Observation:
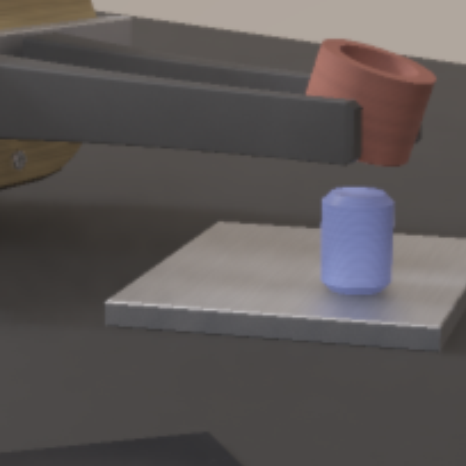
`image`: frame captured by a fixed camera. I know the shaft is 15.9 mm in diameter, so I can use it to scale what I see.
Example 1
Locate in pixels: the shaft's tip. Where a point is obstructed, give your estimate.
(358, 192)
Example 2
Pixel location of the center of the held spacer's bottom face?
(352, 143)
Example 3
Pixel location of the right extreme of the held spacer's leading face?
(408, 160)
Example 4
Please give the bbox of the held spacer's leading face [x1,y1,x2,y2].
[296, 120, 407, 167]
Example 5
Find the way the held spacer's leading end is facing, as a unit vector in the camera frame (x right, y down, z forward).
[-0.32, 0.89, 0.32]
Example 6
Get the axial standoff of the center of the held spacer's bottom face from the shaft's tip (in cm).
1.1
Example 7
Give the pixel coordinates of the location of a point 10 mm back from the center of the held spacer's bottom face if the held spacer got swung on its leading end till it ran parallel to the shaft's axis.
(353, 97)
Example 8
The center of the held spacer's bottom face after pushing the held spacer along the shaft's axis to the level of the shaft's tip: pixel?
(351, 191)
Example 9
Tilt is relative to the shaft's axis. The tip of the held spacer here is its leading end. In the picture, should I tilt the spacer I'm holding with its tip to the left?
No
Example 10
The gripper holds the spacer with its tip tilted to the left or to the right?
The tip is tilted to the left.
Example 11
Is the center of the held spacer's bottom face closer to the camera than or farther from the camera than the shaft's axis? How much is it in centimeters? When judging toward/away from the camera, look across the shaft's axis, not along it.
Hard to tell from this view: probably between 0.3 cm closer and 0.9 cm farther. I'd look again from closer, or from another side.
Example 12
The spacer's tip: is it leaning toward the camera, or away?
away
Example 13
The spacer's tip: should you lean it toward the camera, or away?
toward
